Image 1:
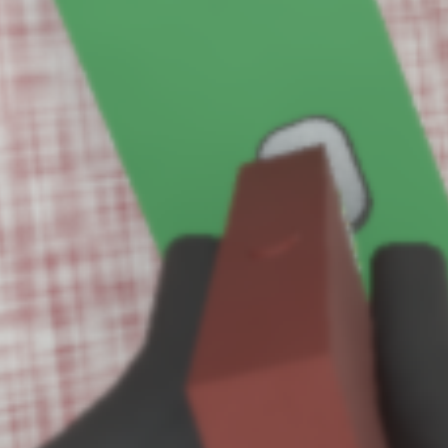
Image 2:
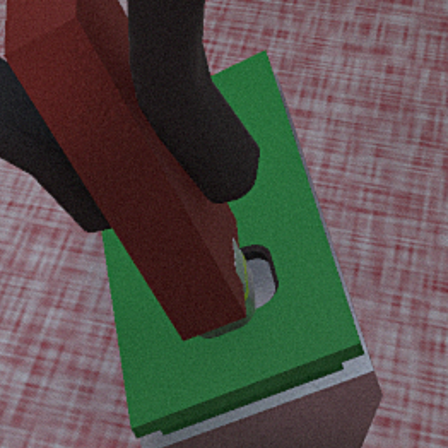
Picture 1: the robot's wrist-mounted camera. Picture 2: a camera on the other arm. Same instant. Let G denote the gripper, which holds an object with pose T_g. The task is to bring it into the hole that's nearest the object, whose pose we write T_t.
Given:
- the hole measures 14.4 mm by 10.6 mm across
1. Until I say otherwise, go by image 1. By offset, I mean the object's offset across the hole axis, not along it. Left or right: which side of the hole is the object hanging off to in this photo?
left
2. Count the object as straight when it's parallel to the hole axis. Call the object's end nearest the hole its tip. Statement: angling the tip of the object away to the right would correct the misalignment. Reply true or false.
false
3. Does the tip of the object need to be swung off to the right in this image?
No.
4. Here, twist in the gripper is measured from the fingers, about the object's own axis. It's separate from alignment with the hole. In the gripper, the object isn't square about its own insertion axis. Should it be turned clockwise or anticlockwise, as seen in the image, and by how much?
clockwise, 17°
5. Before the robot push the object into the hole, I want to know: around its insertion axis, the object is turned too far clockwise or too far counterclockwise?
Too far clockwise
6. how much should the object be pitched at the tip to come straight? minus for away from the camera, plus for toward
-2°
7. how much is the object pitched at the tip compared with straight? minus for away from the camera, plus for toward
+2°
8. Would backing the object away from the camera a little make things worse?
Yes
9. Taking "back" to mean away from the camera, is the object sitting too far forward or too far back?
too far back
